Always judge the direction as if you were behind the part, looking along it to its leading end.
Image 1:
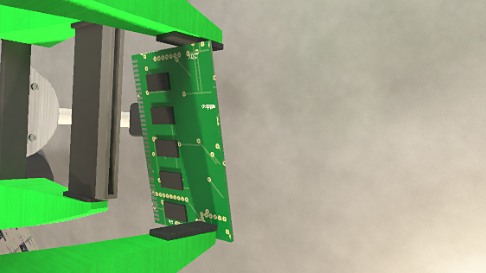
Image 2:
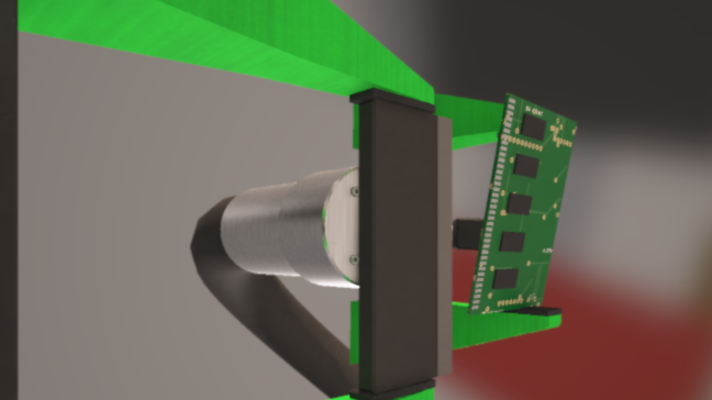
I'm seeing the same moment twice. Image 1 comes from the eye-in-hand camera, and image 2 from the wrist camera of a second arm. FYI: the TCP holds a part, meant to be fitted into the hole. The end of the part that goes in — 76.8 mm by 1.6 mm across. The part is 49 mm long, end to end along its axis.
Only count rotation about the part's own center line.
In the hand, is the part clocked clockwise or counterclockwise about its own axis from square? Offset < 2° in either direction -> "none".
counterclockwise
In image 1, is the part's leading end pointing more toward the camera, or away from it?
away
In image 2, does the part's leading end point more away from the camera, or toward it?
toward
